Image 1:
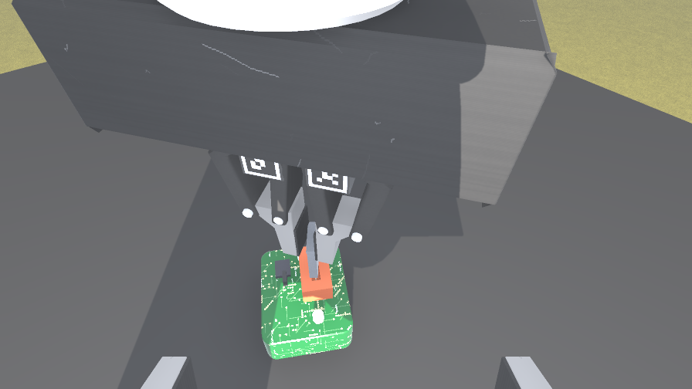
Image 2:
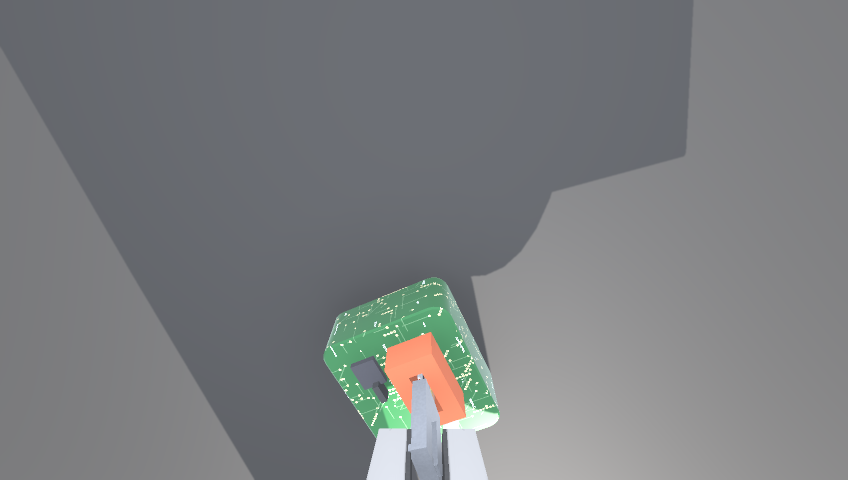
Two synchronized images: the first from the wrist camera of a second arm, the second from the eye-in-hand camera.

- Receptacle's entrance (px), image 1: (314, 266)
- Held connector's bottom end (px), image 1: (314, 264)
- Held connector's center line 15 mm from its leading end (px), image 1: (313, 249)
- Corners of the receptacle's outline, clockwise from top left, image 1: (308, 254), (317, 253), (320, 279), (311, 280)
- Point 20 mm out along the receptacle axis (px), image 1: (312, 246)
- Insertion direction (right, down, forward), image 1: [-0.01, 0.69, 0.72]
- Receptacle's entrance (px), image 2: (426, 394)
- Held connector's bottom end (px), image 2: (426, 399)
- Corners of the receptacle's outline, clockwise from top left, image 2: (408, 378), (422, 373), (443, 410), (430, 415)
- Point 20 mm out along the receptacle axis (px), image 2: (426, 446)
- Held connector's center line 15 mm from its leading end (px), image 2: (426, 437)
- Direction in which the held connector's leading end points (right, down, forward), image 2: [0.00, -0.38, 0.92]
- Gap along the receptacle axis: 2.1 mm
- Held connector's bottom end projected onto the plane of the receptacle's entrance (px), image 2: (426, 394)
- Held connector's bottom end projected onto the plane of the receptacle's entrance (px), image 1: (314, 266)

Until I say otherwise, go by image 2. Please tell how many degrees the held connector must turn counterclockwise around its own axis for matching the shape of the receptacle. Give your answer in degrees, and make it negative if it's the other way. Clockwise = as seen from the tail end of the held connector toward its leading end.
9

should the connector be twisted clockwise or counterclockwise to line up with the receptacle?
counterclockwise

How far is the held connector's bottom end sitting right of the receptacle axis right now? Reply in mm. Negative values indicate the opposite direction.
0.0

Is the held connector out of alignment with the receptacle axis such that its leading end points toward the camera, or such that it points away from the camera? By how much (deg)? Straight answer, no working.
0 deg

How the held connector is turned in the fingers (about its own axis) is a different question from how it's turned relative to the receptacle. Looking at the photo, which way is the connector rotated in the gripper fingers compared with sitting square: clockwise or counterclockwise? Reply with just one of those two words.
counterclockwise

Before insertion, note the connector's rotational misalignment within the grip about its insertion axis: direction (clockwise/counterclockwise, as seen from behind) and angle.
Counterclockwise, 16°

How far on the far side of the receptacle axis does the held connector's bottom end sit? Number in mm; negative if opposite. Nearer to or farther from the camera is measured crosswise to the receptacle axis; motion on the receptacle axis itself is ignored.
-0.1
